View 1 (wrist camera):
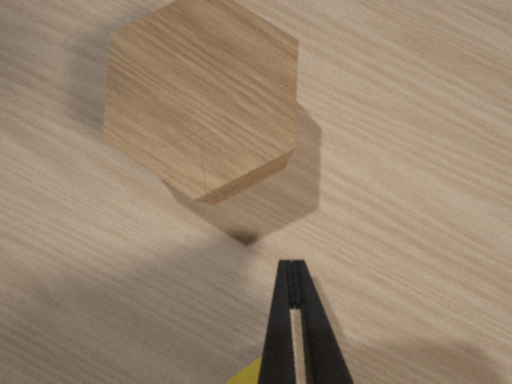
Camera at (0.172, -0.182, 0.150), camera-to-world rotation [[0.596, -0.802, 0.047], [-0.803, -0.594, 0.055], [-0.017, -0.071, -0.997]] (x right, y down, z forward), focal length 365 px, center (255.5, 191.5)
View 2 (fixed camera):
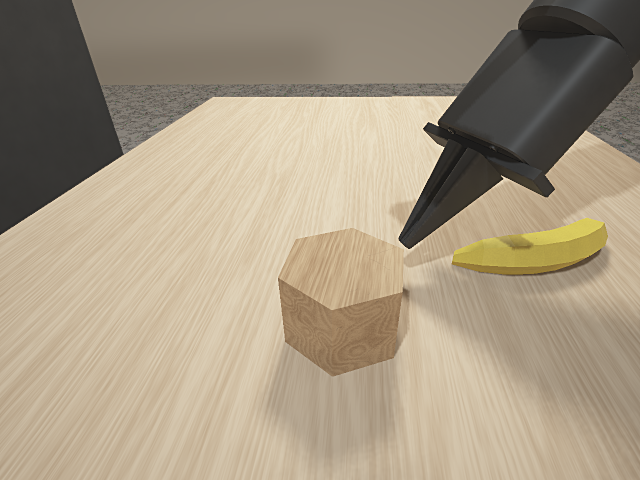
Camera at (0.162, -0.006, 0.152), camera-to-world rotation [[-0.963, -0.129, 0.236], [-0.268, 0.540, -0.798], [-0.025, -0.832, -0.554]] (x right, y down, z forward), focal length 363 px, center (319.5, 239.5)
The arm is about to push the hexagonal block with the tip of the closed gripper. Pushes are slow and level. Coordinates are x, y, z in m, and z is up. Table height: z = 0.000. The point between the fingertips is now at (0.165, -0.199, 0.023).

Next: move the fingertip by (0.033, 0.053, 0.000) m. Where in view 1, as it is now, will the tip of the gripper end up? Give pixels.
(226, 99)

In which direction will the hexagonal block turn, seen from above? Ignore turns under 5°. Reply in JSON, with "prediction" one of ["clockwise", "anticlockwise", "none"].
{"prediction": "anticlockwise"}

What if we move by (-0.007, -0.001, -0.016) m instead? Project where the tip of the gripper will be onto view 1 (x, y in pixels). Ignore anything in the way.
(280, 275)
